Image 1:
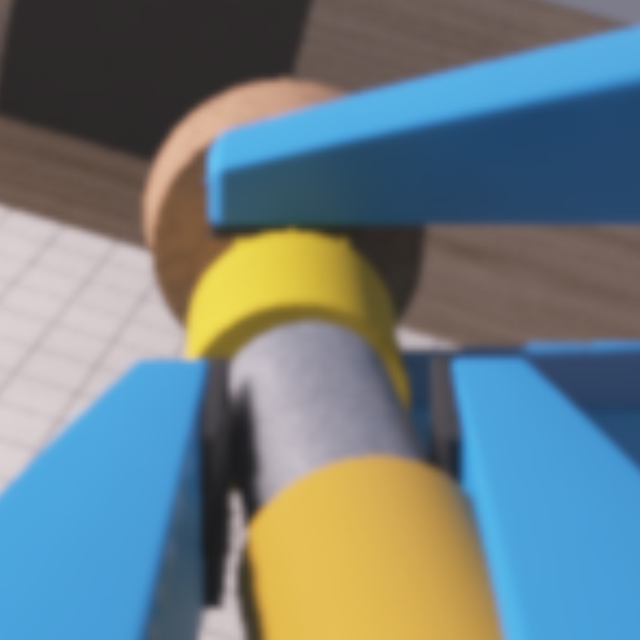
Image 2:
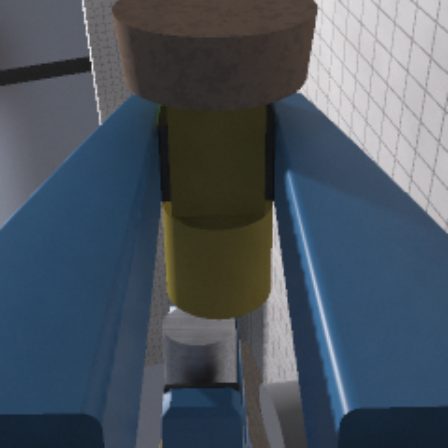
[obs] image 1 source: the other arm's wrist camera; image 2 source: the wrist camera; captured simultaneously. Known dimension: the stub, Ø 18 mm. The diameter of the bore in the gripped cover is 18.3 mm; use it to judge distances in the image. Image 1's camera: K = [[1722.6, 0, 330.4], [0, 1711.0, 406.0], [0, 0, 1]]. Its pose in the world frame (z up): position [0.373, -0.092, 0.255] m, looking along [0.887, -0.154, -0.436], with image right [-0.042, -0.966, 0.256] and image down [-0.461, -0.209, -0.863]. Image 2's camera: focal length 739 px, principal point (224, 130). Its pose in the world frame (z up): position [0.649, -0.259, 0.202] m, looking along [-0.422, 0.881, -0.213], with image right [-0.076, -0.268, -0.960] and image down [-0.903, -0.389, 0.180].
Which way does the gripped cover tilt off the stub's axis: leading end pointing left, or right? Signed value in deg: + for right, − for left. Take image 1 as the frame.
-6.2
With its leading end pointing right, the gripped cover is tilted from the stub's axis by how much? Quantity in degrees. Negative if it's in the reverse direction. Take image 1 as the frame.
-6.2
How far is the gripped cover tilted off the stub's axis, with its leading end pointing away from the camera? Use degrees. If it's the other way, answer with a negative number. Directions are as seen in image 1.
-2.1
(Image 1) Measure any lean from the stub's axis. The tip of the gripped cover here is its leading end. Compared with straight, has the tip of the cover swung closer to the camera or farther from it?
closer
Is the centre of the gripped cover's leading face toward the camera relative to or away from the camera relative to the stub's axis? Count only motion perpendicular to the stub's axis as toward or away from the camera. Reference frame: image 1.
Away
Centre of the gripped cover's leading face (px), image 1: (295, 408)
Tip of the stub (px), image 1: (306, 403)
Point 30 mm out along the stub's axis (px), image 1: (271, 303)
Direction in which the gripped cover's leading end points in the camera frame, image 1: [0.04, 0.40, -0.92]
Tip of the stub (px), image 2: (198, 323)
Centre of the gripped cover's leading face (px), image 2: (219, 286)
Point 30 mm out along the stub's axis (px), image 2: (195, 211)
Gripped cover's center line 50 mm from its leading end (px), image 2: (216, 93)
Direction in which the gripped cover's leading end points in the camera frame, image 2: [0.01, 0.90, 0.43]
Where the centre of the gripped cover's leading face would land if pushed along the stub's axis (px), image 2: (219, 323)
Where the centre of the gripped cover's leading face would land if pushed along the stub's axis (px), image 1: (309, 448)
